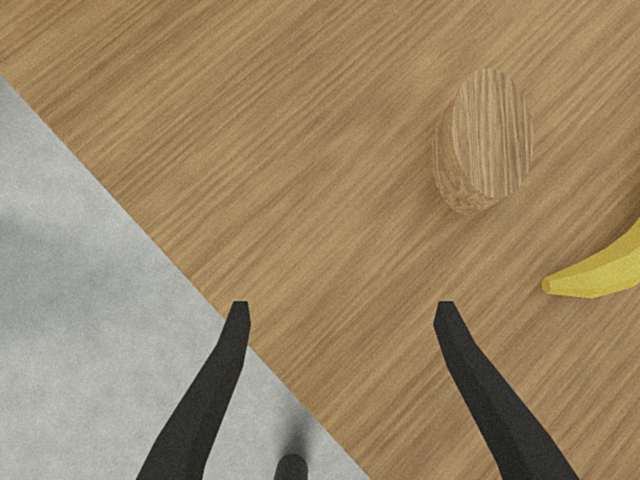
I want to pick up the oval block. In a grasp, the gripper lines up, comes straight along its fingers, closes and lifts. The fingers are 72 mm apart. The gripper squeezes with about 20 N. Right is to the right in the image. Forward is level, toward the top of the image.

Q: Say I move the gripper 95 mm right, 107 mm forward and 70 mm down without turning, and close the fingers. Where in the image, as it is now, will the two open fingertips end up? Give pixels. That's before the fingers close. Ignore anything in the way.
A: (429, 134) and (546, 135)

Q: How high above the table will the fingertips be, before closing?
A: 30 mm

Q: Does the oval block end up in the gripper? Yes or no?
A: Yes
